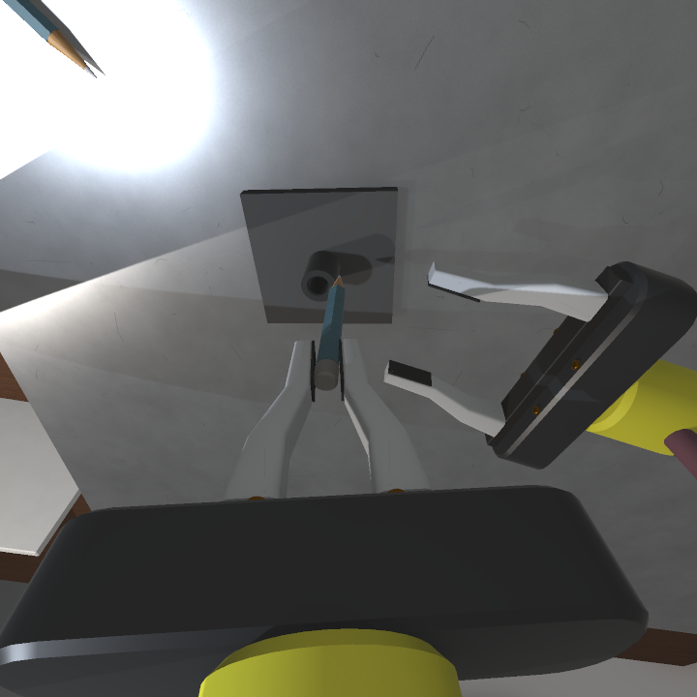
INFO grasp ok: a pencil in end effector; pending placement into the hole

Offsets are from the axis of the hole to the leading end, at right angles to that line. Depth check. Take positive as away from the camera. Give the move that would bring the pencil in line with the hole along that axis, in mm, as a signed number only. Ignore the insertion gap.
+10.8

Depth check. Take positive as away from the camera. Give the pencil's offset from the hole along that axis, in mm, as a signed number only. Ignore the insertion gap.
-10.8

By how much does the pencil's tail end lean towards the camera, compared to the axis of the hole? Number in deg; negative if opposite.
4

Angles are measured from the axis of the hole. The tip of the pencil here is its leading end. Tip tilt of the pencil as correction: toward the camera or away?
As correction, the tip should be tilted 4° toward the camera.
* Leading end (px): x=339, y=275
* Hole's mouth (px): x=318, y=286
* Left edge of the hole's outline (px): x=308, y=284
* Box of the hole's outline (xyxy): [308, 277, 328, 295]
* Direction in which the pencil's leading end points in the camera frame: [0.04, -0.58, 0.81]
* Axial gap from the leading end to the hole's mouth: 0.02 cm
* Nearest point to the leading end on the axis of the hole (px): x=318, y=286
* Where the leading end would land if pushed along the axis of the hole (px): x=339, y=275
